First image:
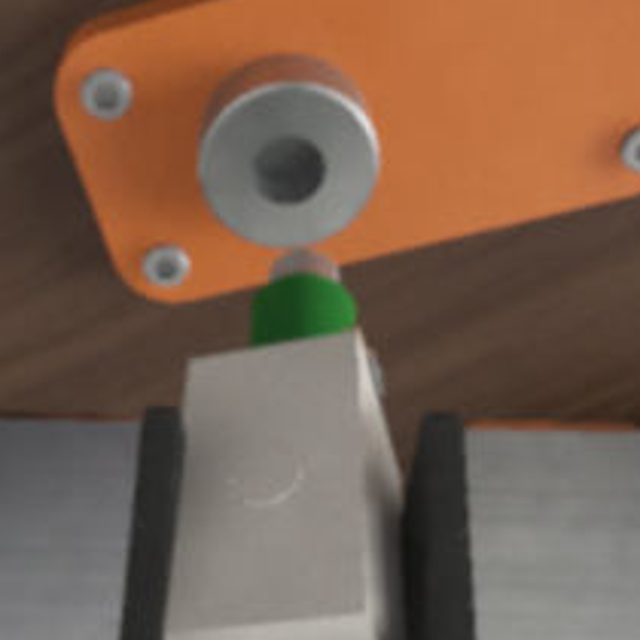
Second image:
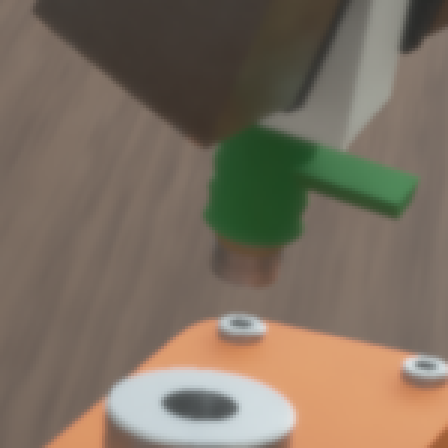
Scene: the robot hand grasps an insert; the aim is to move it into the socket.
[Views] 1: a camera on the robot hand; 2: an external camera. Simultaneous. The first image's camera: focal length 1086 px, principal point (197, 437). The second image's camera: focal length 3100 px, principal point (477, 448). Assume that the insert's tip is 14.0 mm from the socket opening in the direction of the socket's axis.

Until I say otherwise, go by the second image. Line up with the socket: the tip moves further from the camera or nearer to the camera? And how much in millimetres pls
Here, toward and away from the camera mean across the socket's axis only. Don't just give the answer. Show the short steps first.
The second image: tip at (244, 270), socket at (200, 405)
The first image: tip at (303, 275), socket at (288, 171)
Let g be the gap along the axis, d the offset away from the second image's camera, and s the offset to the right in the second image
s ≈ 2.9 mm
In the second image it looks 12.2 mm out along the axis: 0.91 g + 0.4 d = 12.2
In the first image it looks 0.1 mm across the axis (right is positive): 0.9 d + 0.44 s = 0.1
Solving: g = 14.0 mm, d = -1.3 mm
So: 1.3 mm further
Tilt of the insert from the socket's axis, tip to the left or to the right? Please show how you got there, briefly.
Tip at (244, 270)
10 mm back along its center line: (262, 172)
If it were straight, that would be at (253, 163)
The difference has a component of 8.8 px to the right
At about 11.53 px/mm, that's 8.8 / 11.53 = 0.8 mm
Its back end leans asin(0.8 / 10) = 5° that way, so its tip points to the left
So: Left
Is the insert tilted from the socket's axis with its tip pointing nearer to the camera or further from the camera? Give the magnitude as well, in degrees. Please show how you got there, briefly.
Tip at (244, 270)
10 mm back along its center line: (262, 172)
If it were straight, that would be at (253, 163)
The difference has a component of 5.7 px nearer to the camera
At about 3.83 px/mm, that's 5.7 / 3.83 = 1.5 mm
Its back end leans asin(1.5 / 10) = 9° that way, so its tip points further from the camera
So: 9° further
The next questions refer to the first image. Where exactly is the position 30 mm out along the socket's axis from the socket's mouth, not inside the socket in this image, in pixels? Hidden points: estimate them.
(313, 351)
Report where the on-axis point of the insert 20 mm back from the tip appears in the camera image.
(299, 445)
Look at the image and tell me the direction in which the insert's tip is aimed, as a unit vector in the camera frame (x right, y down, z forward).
[0.08, -0.74, 0.67]
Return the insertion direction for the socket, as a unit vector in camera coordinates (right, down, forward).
[0.00, -0.64, 0.77]
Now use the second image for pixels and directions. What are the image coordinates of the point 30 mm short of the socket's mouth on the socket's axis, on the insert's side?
(227, 90)
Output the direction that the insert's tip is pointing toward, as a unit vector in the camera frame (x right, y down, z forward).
[-0.19, 0.82, 0.53]
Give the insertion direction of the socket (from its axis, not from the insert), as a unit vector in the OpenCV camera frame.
[-0.11, 0.91, 0.41]
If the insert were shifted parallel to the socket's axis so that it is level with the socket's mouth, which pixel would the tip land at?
(231, 414)
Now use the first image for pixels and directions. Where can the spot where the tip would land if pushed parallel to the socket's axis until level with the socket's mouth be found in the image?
(293, 201)
